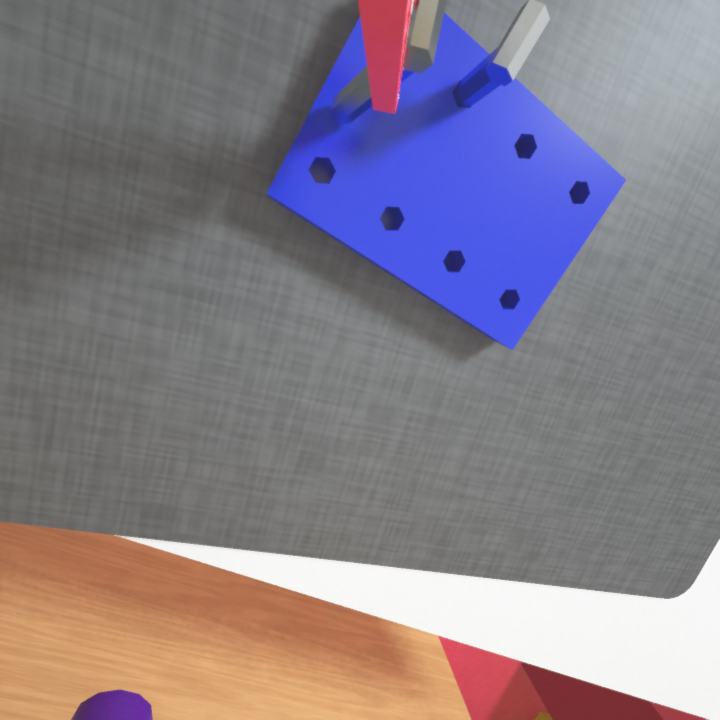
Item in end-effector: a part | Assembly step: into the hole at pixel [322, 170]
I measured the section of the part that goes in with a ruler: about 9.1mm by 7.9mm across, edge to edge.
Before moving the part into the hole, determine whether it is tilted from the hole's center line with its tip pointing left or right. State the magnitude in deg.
22.8° left

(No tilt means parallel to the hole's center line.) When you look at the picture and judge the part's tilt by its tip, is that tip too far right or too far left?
The tip is too far left.

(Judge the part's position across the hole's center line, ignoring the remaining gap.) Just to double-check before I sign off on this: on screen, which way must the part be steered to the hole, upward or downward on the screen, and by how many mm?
Downward, 17.8 mm

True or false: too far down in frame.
False

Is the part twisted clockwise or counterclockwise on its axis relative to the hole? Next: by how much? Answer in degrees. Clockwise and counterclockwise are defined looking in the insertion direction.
12.7° counterclockwise

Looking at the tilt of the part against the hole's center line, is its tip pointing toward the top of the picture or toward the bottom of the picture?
Down

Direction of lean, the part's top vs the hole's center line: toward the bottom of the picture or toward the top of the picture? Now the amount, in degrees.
9.5° up

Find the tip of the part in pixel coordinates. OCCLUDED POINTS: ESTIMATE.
(340, 111)

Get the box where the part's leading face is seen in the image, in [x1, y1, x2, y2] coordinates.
[331, 100, 349, 122]

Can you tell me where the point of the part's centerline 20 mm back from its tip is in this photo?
(375, 81)

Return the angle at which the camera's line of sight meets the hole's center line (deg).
10.5

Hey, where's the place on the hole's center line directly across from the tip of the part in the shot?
(323, 169)

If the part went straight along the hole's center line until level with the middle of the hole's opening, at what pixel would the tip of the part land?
(339, 114)
